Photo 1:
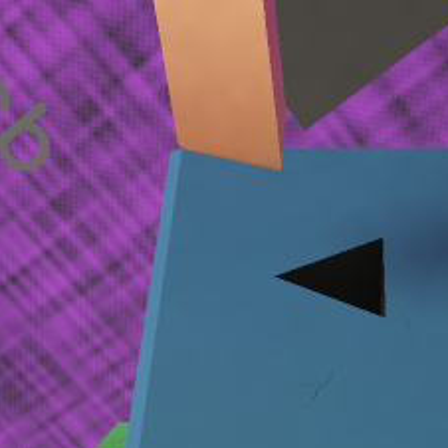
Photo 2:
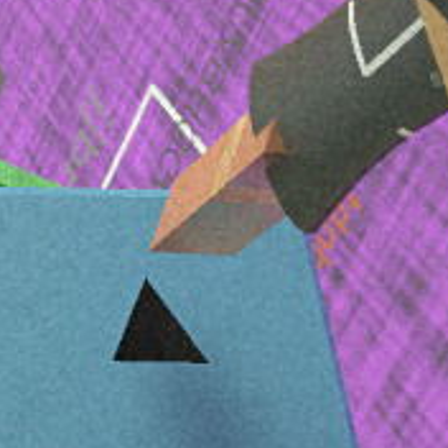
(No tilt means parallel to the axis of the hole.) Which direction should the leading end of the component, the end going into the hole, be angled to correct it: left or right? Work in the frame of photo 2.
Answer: right
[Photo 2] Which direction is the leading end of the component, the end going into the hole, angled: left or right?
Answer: left
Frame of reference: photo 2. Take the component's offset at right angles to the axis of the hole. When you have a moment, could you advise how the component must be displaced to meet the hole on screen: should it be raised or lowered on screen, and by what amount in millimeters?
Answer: Lowered, 6.1 mm
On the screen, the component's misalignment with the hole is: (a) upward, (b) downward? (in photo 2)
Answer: (a) upward
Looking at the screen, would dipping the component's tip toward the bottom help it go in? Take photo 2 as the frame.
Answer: No
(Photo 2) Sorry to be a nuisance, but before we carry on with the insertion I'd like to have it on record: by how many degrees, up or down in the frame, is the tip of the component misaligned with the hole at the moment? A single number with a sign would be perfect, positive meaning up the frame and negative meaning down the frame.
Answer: -4°
